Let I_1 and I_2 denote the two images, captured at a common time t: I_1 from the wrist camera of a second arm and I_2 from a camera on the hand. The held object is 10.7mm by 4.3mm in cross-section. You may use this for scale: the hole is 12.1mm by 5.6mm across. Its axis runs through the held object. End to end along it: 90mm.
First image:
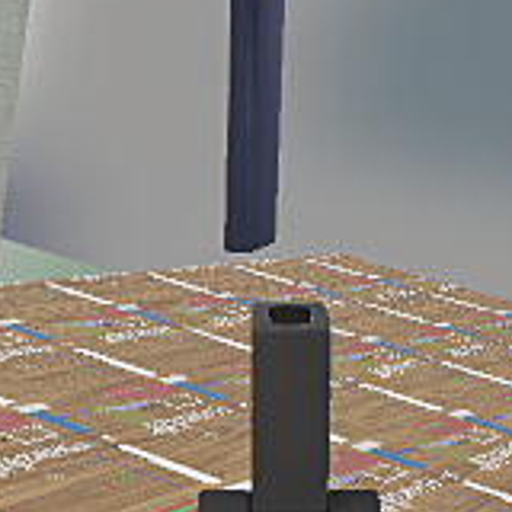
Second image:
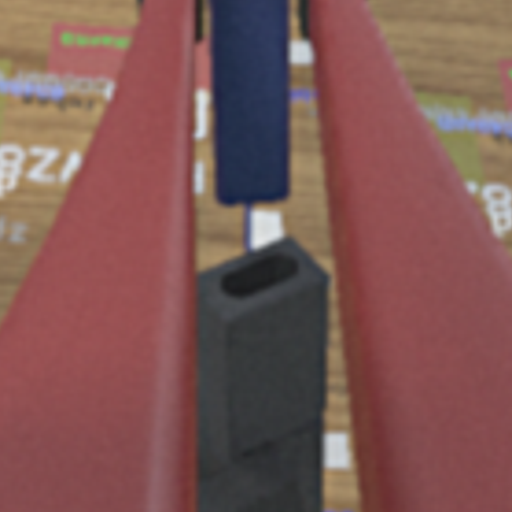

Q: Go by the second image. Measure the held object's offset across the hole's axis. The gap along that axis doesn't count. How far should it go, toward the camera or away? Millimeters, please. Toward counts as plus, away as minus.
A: +5.9 mm
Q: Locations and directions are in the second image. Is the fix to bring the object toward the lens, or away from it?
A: Toward the lens, 5.9 mm.
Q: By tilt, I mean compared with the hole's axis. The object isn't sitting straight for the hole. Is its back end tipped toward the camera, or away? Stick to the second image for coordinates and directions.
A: Toward
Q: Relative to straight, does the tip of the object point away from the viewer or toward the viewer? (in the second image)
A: away
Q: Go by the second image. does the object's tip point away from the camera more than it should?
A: yes
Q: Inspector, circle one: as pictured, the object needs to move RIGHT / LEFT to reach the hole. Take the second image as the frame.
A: Right
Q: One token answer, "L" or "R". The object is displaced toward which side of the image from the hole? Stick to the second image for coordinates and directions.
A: L
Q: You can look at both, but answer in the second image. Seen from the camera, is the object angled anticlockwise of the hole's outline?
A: No
